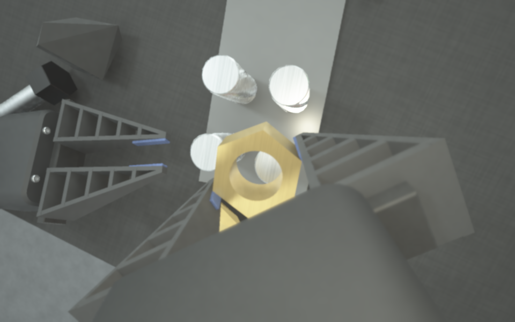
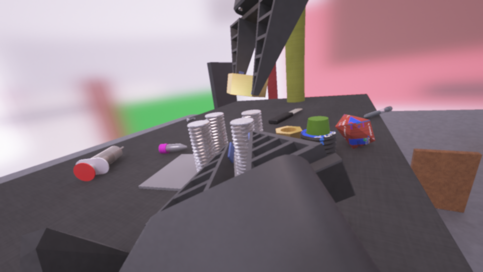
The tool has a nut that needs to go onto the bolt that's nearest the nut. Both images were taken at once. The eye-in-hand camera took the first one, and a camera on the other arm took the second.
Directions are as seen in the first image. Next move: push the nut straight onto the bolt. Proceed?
Not yet. Swing the nut's tail end 3 degrees left and 13 degrees up in the image, pivoting on its leading end. Shift the nut 5.1 mm right and 3.9 mm down in the image. Then guide it straight on.
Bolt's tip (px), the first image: (273, 165)
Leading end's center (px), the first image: (259, 162)
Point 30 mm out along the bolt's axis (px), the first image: (267, 172)
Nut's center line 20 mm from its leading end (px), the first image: (255, 176)
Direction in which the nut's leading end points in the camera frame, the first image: [0.10, -0.31, 0.94]
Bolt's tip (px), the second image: (251, 111)
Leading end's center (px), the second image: (245, 95)
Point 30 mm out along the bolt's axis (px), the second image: (248, 85)
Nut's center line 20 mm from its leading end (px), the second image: (247, 76)
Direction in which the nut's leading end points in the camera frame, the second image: [-0.11, 0.95, 0.28]
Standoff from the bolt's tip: 19.9 mm
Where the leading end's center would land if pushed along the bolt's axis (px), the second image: (247, 112)
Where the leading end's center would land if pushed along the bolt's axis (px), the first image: (265, 159)
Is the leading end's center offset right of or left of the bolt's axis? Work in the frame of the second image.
Left
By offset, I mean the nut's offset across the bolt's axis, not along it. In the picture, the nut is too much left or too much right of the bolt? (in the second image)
Too much left
